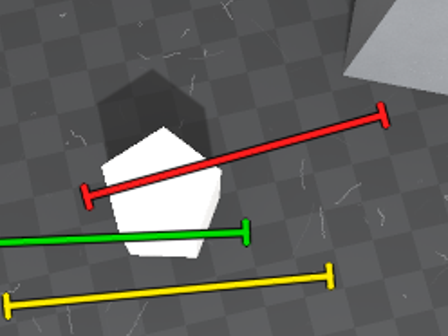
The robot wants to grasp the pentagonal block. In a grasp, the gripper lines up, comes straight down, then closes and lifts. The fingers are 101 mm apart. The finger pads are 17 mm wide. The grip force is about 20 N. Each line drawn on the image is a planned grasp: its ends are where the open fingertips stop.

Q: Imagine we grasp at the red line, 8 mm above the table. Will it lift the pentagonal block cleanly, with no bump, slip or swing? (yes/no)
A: yes
